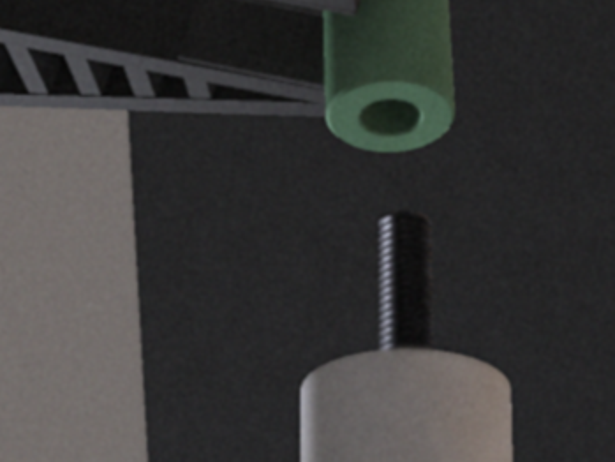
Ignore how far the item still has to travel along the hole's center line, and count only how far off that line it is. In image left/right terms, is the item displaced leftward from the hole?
No
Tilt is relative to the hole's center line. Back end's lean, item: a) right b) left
b
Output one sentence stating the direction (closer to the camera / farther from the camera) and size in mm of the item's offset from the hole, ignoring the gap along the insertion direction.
The item is 3 mm closer to the camera.
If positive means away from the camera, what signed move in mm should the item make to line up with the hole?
+3 mm
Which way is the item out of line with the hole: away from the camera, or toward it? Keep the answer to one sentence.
It is out of line toward the camera.
